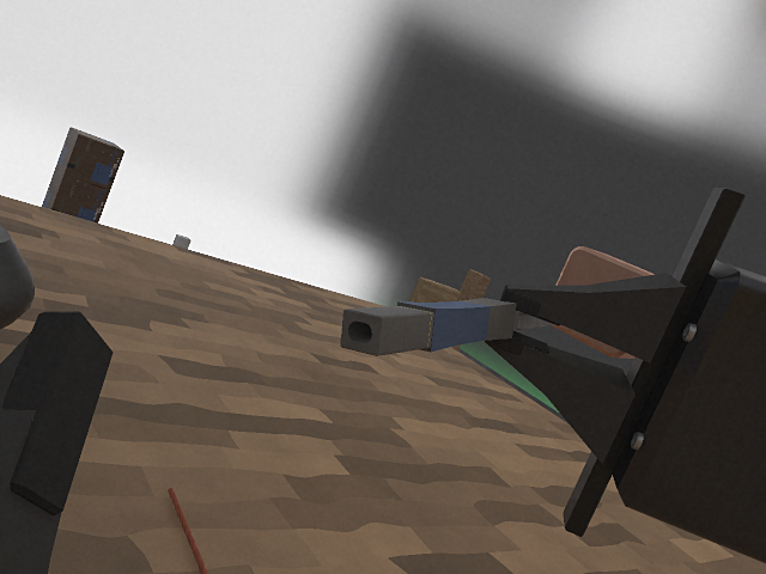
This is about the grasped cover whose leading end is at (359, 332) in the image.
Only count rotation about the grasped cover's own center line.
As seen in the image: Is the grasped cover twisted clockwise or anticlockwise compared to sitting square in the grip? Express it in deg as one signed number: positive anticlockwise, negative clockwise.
+16
